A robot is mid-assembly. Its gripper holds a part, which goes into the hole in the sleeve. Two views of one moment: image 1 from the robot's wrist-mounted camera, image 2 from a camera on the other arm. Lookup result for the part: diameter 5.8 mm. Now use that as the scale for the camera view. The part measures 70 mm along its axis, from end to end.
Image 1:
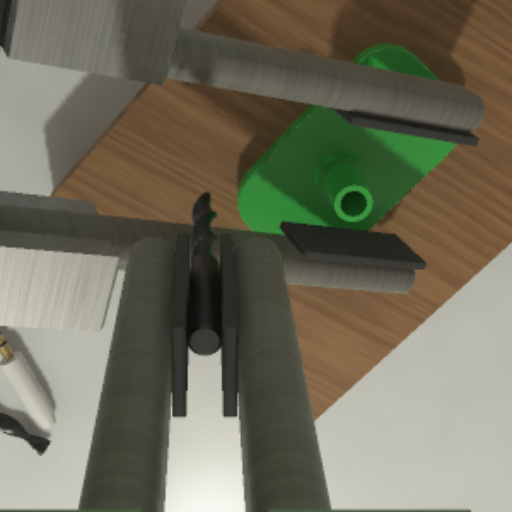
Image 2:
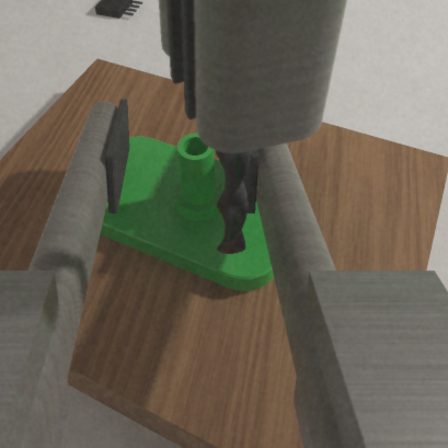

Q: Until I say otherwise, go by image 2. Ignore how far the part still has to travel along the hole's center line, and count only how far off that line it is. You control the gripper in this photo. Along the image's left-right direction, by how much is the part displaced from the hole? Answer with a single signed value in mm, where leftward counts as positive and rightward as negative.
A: -7.2 mm
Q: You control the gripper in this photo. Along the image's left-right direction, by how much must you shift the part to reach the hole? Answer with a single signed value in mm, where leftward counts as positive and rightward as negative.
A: +7.2 mm
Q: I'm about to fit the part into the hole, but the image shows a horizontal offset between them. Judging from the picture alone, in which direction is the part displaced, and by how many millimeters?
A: Right, 7.2 mm.
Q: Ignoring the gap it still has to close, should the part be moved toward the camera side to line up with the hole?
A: No
